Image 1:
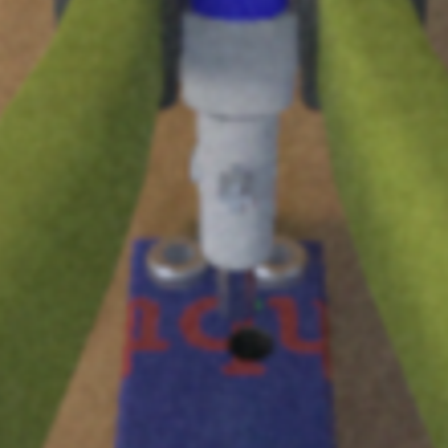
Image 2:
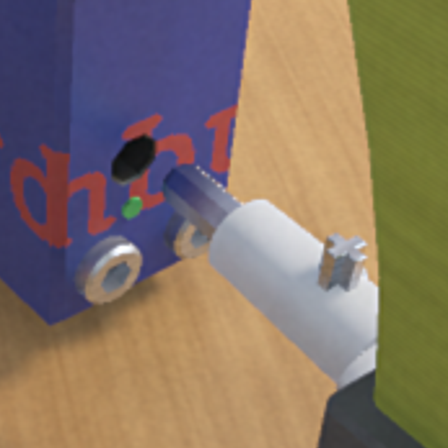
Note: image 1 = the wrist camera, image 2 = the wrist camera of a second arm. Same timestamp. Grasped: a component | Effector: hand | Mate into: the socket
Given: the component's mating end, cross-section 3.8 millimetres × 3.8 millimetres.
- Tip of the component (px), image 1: (237, 313)
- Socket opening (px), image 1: (250, 344)
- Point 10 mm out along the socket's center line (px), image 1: (250, 264)
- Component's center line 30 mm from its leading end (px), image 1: (238, 45)
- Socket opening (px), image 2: (133, 160)
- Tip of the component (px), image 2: (176, 178)
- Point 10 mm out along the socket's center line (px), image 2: (211, 223)
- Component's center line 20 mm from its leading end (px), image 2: (343, 322)
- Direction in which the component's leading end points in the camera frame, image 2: [-0.58, -0.61, 0.54]
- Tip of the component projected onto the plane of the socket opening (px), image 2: (145, 154)
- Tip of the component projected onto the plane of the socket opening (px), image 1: (237, 344)
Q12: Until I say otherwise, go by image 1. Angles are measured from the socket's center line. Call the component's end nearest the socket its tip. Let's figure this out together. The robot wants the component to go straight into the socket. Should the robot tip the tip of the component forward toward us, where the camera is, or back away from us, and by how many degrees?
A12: Back away from us, 2.2 degrees.
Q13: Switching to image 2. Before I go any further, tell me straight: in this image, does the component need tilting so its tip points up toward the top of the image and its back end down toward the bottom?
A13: No
